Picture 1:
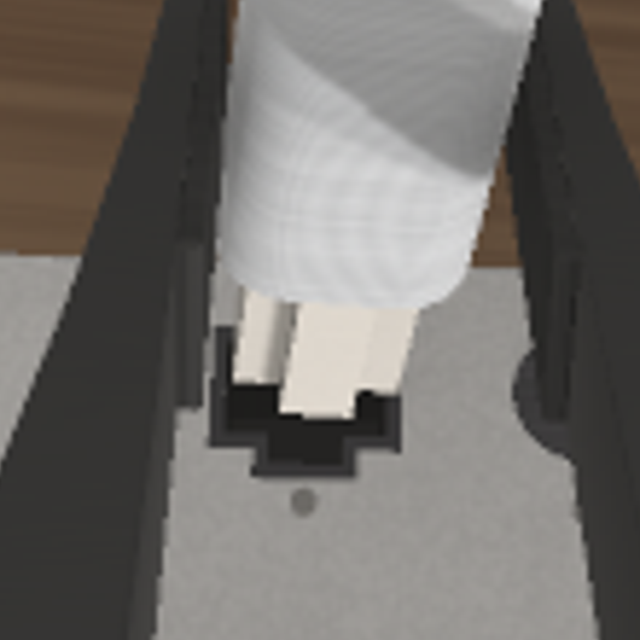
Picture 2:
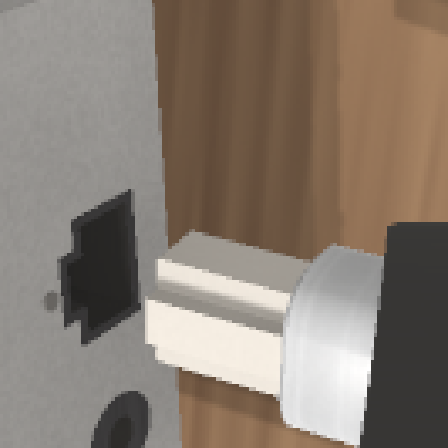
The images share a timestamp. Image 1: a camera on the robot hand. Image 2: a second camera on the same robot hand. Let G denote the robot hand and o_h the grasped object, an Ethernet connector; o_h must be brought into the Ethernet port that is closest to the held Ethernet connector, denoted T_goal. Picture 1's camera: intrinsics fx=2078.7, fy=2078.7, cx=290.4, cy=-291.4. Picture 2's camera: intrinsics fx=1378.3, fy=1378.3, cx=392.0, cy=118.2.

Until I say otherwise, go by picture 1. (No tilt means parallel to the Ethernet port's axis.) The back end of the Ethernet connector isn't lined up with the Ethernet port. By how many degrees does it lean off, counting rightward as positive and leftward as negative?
+5°
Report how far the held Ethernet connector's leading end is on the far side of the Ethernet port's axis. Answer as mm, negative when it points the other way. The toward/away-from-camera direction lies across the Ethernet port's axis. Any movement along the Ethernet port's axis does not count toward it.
-1
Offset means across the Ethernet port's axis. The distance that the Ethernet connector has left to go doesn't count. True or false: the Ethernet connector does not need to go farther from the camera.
False
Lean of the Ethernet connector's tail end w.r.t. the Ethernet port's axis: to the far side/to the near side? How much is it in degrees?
far side, 9°
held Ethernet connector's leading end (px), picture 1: (315, 347)
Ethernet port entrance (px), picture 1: (306, 388)
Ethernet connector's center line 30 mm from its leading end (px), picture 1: (369, 78)
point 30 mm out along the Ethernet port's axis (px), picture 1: (313, 199)
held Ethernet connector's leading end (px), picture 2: (171, 294)
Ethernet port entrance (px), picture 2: (107, 267)
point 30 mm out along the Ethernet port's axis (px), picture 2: (354, 338)
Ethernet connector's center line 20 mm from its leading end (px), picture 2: (355, 346)
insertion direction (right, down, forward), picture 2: [-0.87, -0.17, 0.47]
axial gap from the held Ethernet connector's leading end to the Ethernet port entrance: 9 mm
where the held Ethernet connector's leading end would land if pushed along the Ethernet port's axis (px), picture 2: (102, 274)
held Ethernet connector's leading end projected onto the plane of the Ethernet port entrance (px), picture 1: (313, 397)
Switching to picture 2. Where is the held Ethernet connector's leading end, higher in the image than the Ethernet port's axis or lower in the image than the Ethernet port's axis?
lower
